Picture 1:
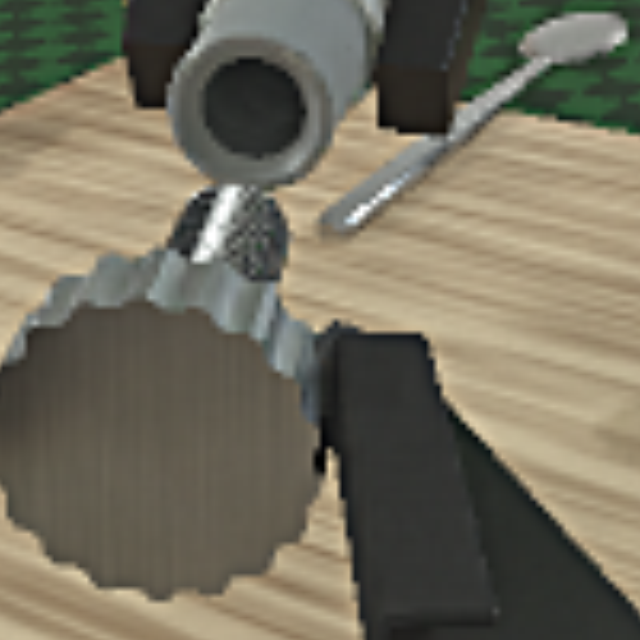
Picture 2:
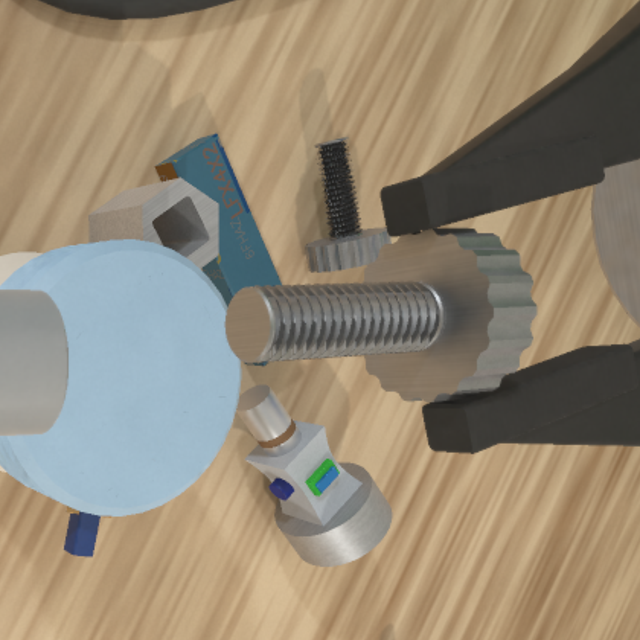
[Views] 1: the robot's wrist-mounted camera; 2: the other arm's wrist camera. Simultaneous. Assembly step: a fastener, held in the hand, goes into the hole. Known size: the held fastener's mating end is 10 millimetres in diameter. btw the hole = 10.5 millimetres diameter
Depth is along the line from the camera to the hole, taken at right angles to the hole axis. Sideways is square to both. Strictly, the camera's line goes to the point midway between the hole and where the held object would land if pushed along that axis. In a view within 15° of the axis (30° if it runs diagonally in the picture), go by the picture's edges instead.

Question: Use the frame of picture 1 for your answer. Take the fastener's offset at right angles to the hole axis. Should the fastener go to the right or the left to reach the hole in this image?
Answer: The left
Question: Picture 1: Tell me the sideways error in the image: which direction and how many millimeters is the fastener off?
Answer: Right, 3.9 mm
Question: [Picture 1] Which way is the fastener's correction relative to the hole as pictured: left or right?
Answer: Left
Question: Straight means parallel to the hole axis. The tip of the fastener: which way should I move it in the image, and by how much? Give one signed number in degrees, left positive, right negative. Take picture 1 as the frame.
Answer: -3°
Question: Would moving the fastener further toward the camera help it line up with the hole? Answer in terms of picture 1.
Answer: No
